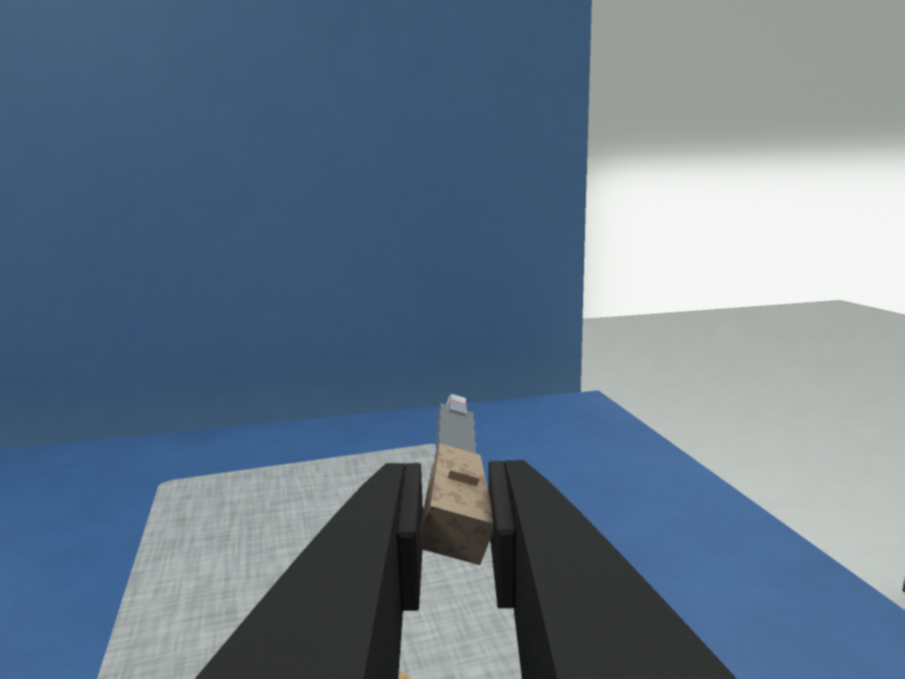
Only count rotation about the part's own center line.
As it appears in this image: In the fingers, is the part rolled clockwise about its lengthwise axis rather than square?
yes

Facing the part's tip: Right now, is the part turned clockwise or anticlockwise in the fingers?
anticlockwise
